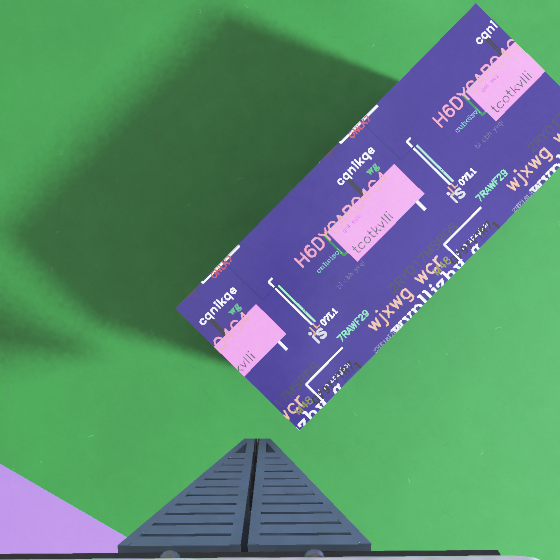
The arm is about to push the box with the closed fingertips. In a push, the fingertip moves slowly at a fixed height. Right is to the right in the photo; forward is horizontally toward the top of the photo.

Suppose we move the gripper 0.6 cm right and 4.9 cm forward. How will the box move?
It slides, and turns clockwise by about 10° (seen from above).

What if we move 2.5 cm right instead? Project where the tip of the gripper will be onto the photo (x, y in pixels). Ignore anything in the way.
(321, 444)

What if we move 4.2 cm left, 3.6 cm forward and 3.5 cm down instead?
(171, 338)
